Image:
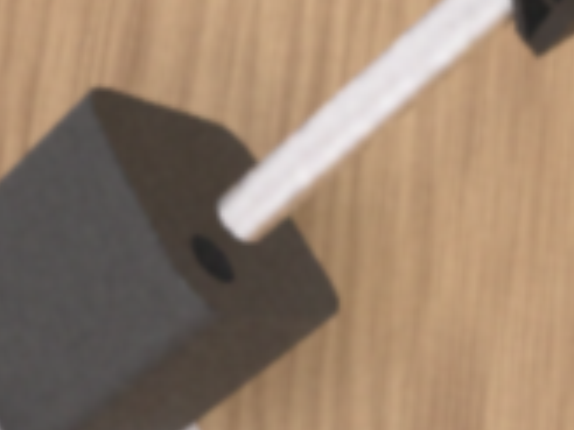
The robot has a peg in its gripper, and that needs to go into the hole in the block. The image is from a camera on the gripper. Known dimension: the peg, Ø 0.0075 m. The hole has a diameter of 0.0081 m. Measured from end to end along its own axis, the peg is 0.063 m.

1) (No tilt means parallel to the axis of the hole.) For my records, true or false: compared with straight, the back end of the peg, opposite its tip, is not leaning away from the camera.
True
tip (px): (236, 222)
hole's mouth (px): (212, 258)
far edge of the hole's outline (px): (221, 250)
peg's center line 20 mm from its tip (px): (337, 133)
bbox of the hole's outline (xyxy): [190, 234, 234, 283]
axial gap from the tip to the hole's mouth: 6.7 mm
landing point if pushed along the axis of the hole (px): (202, 250)
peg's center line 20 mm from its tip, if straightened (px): (344, 129)
